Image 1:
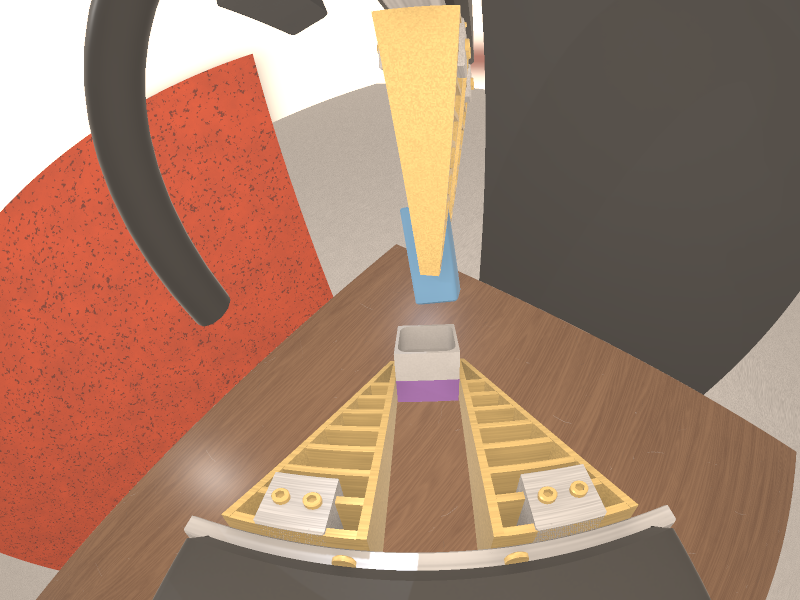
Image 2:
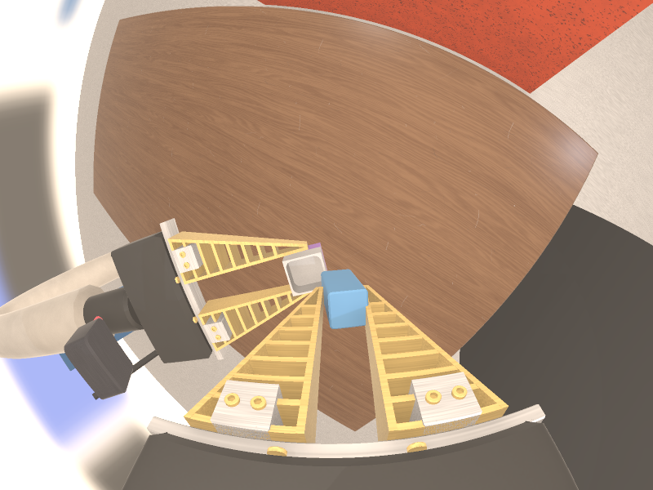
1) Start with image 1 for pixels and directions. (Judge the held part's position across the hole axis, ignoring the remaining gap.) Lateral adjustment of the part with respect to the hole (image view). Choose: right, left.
Left
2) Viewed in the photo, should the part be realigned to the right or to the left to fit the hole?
Left
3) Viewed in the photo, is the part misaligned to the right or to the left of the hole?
Right
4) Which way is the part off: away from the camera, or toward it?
away
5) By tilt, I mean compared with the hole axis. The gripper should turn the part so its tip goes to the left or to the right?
So the tip goes to the left.
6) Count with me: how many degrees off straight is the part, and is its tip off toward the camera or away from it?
4.7 degrees, toward the camera.
